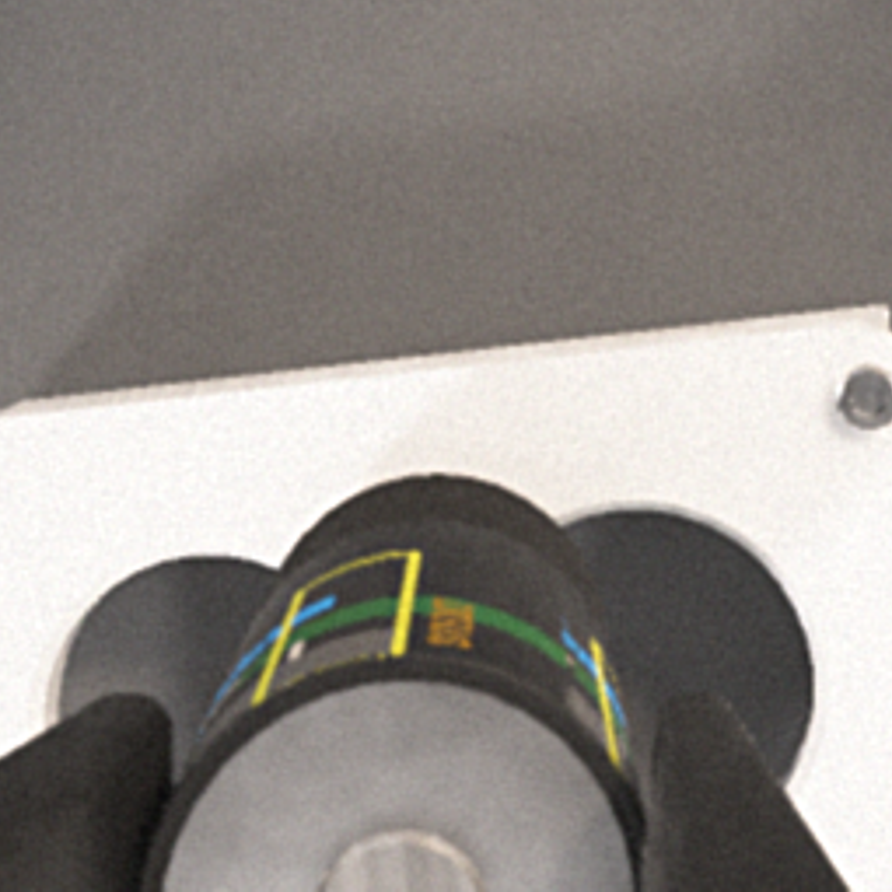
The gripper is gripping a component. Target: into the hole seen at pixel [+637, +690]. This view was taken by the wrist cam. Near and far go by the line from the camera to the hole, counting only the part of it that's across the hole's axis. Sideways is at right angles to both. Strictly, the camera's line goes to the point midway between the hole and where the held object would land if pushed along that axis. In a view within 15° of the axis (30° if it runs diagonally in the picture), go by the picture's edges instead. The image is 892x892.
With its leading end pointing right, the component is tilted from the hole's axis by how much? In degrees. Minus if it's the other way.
-8

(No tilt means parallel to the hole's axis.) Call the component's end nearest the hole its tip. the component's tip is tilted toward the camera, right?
no

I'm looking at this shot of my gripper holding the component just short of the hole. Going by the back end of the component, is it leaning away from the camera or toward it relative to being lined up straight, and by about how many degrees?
Toward the camera, 8°

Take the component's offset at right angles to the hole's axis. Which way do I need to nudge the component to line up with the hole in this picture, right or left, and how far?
Right, 15.2 mm

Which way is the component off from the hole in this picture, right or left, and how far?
Left, 15.2 mm

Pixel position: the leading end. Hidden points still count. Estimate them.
(432, 649)

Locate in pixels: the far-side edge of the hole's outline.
(562, 849)

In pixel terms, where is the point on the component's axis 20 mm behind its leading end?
(422, 733)

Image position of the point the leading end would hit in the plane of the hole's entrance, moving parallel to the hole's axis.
(441, 634)
